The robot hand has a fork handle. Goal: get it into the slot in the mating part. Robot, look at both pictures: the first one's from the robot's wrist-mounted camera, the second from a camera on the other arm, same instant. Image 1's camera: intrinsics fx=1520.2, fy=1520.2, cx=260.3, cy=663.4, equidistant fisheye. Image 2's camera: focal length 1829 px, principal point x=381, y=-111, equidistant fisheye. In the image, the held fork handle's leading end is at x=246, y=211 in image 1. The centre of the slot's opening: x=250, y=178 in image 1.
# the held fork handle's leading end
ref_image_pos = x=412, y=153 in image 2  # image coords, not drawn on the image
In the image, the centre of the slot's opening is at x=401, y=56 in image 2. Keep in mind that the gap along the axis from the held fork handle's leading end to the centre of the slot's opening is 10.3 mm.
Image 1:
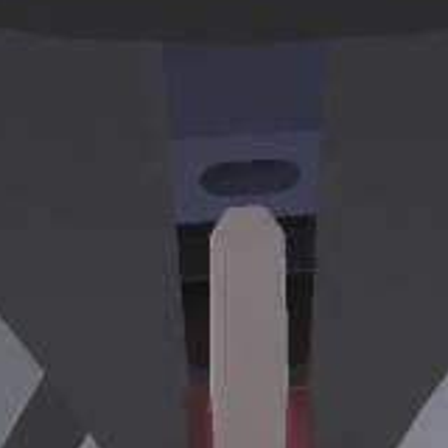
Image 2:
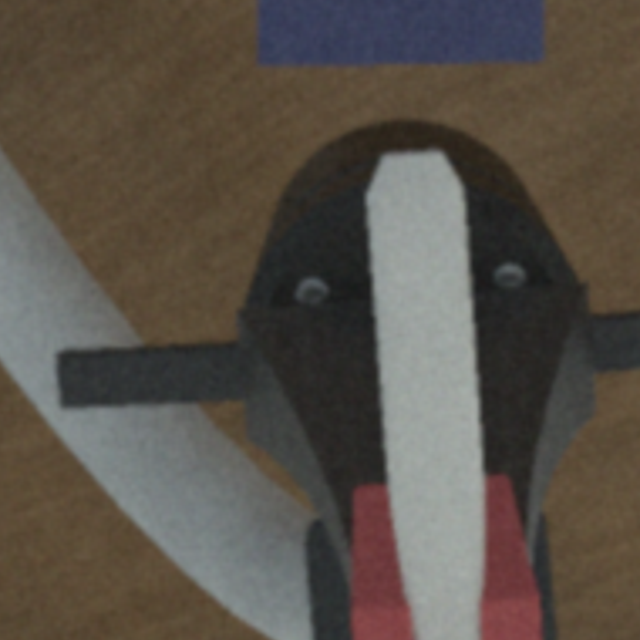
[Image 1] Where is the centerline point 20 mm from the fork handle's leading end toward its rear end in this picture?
x=248, y=341

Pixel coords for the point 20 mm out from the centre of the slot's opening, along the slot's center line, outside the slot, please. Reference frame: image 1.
x=260, y=299

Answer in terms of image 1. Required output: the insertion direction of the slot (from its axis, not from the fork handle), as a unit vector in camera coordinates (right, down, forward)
[-0.07, -0.96, 0.28]

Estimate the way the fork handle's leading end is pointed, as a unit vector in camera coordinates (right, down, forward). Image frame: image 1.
[-0.01, -0.96, 0.29]

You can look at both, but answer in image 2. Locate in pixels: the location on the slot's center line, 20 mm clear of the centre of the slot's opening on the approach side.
x=404, y=260

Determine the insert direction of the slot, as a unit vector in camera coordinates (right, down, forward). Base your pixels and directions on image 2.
[-0.02, -1.00, 0.03]

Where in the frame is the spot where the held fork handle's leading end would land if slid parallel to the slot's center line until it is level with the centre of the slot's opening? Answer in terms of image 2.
x=410, y=52

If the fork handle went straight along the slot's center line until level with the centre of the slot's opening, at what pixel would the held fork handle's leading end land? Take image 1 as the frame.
x=241, y=149

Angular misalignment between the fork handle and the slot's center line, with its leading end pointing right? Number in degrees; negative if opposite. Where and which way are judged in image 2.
-3.2

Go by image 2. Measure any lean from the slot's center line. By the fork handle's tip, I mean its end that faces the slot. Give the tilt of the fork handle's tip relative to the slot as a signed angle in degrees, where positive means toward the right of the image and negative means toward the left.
-3.2°

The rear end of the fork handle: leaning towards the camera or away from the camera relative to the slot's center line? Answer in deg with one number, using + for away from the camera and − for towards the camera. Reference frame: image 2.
0.6

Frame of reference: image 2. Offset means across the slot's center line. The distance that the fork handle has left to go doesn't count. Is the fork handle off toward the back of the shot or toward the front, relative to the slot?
Toward the back

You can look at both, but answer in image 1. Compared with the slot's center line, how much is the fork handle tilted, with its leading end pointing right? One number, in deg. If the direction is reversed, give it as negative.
3.2

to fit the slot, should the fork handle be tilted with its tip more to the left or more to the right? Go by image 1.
left
